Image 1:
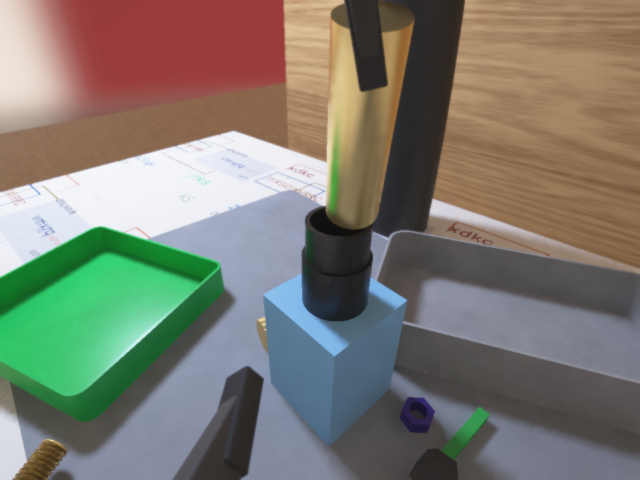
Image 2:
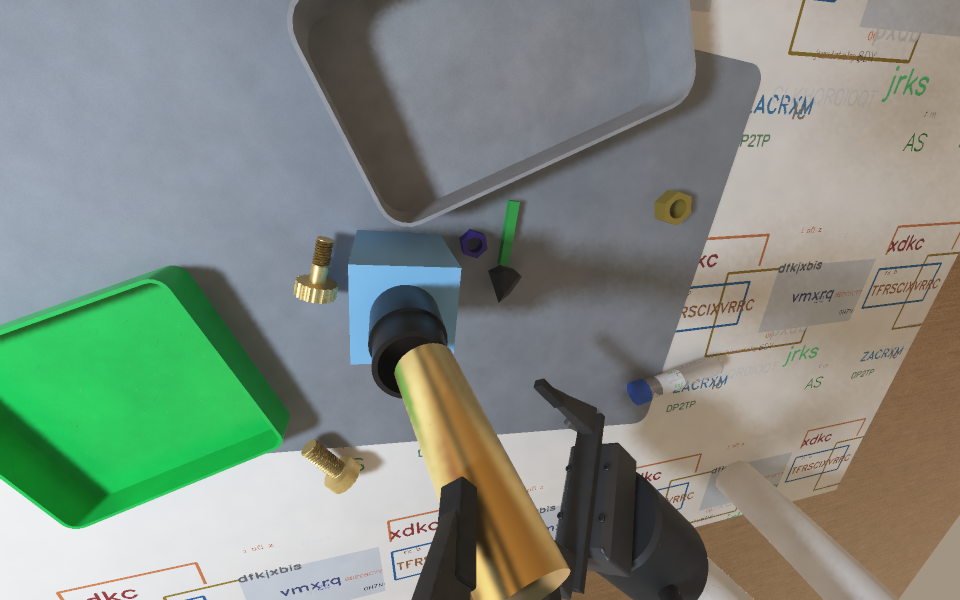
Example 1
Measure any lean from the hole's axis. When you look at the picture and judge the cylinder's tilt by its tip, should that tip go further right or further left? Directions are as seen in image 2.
The tip should go further right.
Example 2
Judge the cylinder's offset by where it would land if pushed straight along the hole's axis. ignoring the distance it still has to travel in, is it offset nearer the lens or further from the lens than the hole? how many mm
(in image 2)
nearer the lens, 3.1 mm
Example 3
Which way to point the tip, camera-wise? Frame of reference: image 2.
Away from the camera.
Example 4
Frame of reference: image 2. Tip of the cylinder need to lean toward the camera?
No
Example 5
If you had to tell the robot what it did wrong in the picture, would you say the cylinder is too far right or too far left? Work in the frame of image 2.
I'd say it's too far right.
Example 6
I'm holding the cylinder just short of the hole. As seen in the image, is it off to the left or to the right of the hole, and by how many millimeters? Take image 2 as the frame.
To the right, 5.4 mm
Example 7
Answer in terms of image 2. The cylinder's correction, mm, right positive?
-5.4 mm
